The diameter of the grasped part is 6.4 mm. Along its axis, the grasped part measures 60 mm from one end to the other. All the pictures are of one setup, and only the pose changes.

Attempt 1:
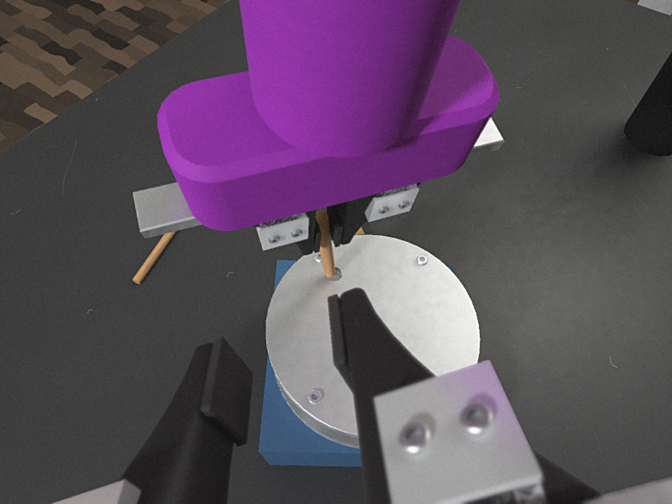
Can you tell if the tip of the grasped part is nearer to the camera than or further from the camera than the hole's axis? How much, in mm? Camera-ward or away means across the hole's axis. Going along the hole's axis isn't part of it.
nearer, 1 mm
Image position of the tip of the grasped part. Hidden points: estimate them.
(329, 271)
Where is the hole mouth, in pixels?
(334, 274)
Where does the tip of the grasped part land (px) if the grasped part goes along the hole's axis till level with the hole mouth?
(329, 275)

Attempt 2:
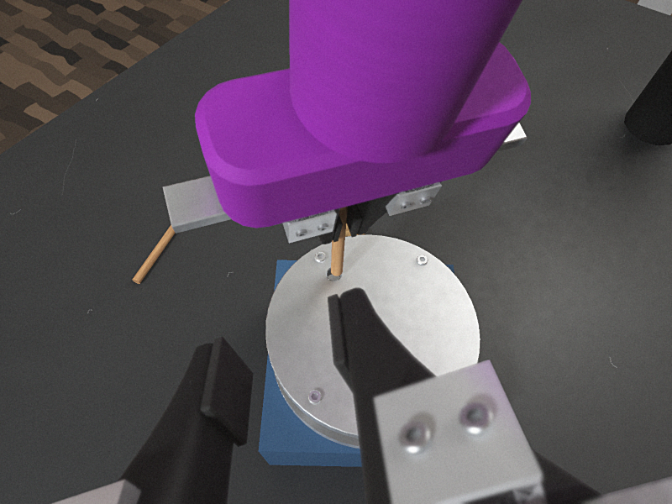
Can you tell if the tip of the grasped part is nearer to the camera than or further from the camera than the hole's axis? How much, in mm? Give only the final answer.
0 mm
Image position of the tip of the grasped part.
(336, 270)
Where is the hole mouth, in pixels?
(334, 274)
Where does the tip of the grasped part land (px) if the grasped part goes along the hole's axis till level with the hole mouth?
(336, 274)

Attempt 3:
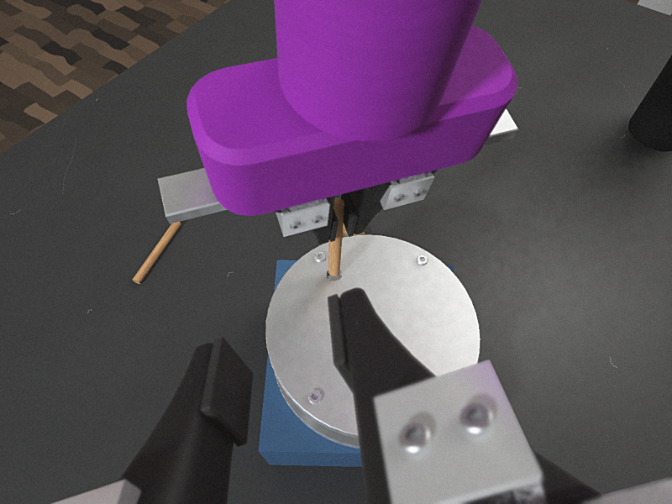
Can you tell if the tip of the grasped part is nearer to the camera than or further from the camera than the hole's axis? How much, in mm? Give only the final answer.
0 mm
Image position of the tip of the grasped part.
(334, 270)
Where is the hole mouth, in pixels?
(334, 274)
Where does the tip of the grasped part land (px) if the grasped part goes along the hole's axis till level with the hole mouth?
(334, 274)

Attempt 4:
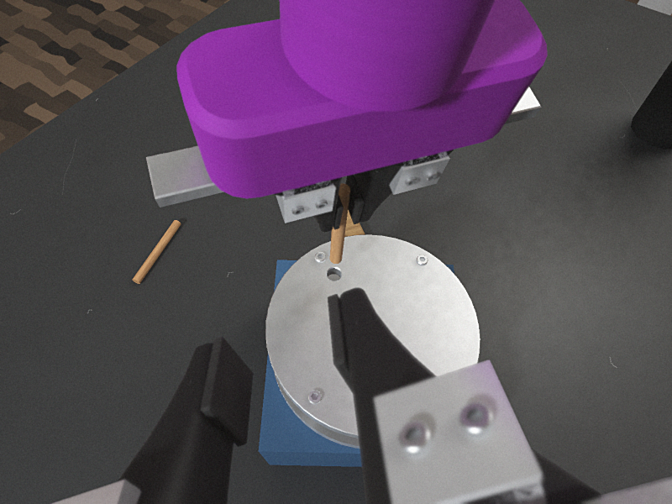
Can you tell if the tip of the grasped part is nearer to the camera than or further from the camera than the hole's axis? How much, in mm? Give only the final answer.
nearer, 1 mm
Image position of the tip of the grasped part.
(335, 258)
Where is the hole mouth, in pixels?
(334, 274)
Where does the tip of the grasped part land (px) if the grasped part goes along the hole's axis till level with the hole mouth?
(335, 274)

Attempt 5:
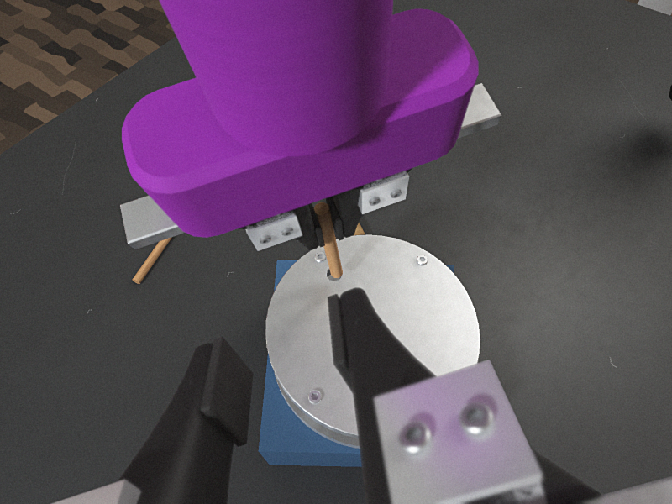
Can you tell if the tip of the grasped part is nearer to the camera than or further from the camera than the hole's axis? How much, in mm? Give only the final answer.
nearer, 4 mm
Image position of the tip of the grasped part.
(336, 272)
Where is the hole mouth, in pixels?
(334, 274)
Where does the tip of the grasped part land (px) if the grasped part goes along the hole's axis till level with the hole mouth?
(336, 280)

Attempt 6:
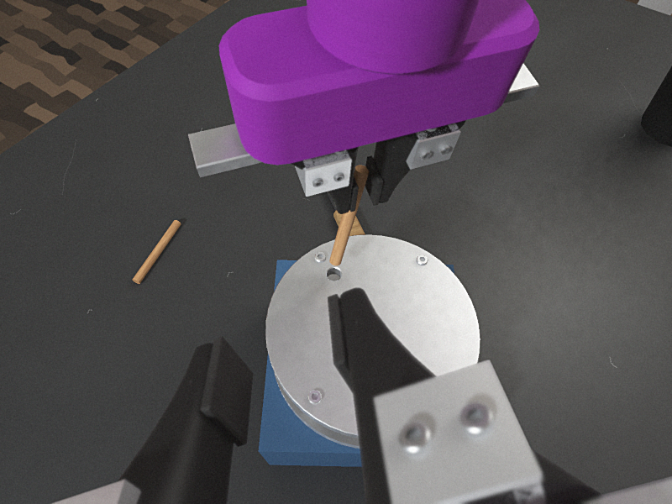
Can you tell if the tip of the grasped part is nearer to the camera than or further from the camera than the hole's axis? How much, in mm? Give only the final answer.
further, 2 mm
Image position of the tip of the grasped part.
(335, 261)
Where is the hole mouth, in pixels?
(334, 274)
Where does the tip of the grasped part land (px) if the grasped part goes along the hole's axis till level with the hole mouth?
(334, 271)

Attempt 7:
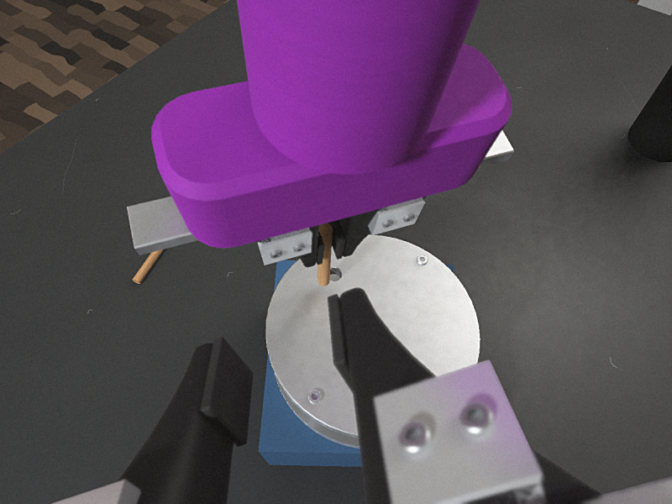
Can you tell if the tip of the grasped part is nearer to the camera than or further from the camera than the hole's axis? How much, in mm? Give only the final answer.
nearer, 8 mm
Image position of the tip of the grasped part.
(323, 280)
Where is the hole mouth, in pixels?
(334, 274)
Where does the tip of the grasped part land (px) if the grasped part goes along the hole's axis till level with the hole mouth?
(323, 286)
